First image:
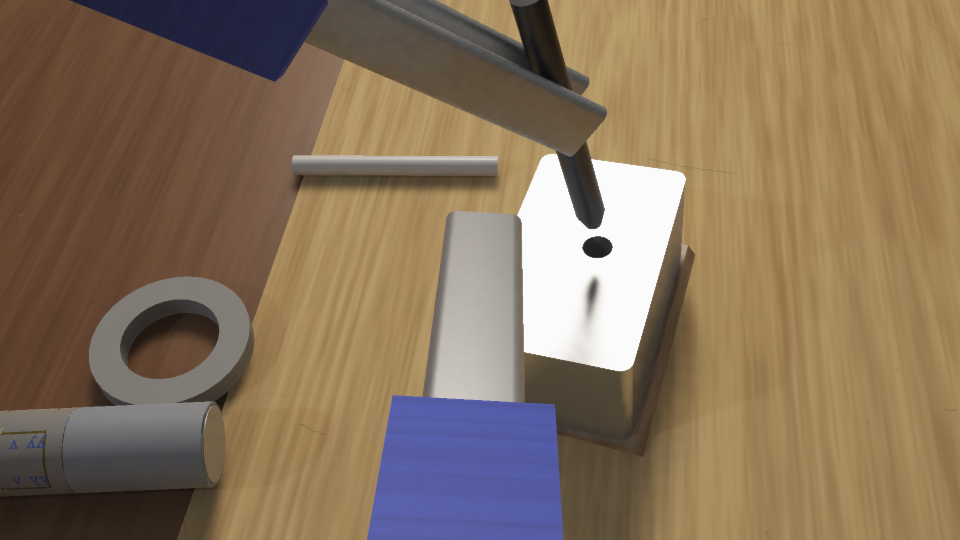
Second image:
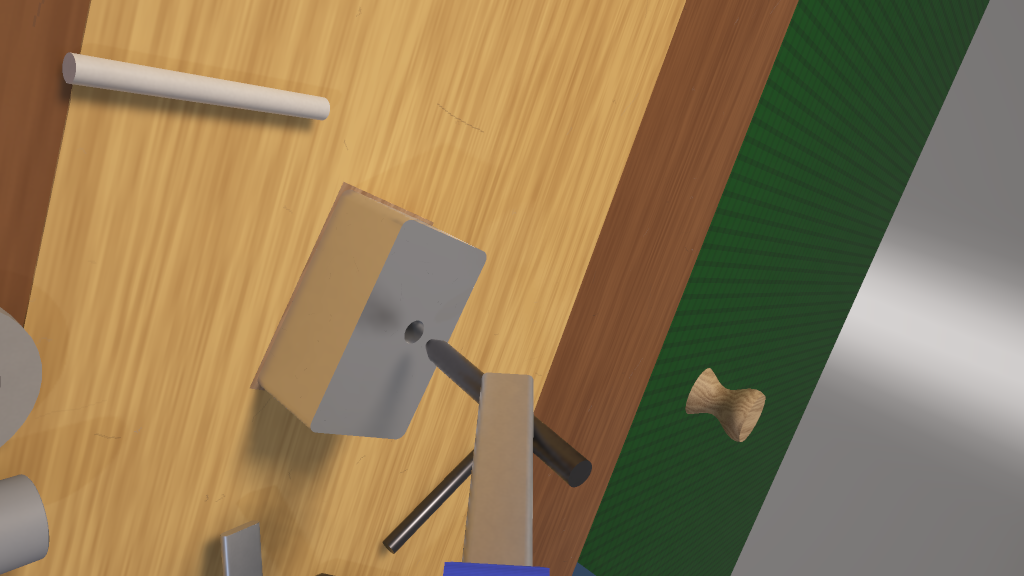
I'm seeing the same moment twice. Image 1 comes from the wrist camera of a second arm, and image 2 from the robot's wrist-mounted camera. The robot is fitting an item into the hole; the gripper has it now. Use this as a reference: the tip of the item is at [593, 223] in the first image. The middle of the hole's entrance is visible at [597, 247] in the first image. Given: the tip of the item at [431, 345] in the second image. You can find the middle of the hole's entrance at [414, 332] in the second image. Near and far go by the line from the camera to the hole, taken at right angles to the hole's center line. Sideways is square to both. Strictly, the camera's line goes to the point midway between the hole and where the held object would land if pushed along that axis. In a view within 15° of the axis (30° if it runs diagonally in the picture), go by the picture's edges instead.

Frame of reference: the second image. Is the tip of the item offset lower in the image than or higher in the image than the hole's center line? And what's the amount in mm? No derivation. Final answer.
Lower, 0.5 mm
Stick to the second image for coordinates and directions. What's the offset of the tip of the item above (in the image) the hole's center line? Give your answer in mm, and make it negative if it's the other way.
-0.5
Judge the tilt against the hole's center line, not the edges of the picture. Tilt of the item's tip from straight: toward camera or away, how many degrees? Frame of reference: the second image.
Away, 7.8°
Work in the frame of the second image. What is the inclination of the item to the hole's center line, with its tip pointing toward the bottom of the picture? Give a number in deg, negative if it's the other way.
-5.6
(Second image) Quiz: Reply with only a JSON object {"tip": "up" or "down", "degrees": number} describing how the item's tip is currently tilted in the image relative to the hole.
{"tip": "up", "degrees": 5.6}
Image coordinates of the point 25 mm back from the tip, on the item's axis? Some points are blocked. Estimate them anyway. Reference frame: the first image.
[569, 140]
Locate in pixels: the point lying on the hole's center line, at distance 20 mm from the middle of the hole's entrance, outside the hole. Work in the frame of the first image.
[595, 182]
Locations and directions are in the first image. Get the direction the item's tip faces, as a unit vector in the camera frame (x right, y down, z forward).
[0.28, 0.62, 0.73]
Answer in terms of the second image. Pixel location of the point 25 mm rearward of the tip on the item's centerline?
[484, 391]
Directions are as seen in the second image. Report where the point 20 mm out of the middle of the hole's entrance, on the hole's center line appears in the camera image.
[464, 363]
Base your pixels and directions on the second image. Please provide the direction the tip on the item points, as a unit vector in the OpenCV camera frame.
[-0.59, -0.39, 0.71]
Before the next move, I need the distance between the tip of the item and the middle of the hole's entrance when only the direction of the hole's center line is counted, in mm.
7.9 mm
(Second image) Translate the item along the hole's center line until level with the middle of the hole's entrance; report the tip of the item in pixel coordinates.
[412, 333]
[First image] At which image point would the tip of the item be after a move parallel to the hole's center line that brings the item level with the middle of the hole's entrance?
[594, 247]
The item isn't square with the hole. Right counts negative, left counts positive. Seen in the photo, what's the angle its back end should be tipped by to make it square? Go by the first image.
-9.5°
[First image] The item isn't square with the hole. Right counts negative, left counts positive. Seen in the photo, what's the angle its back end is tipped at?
9.5°
